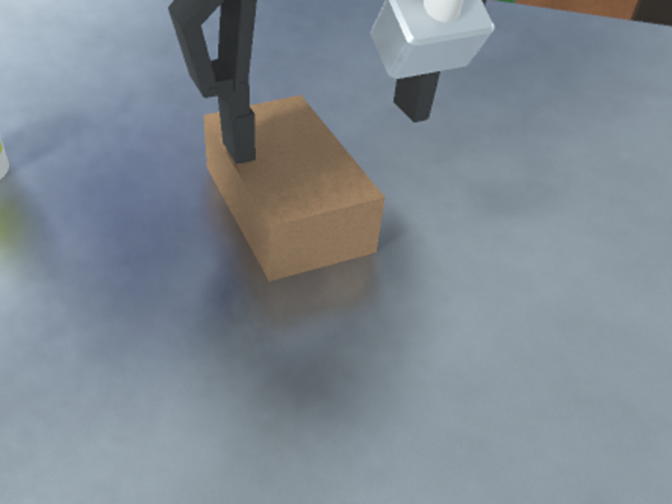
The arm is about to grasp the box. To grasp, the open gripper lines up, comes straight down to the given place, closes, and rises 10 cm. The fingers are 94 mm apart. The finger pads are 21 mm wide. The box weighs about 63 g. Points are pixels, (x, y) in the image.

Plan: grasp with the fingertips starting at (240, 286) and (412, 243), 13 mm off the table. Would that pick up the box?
No.
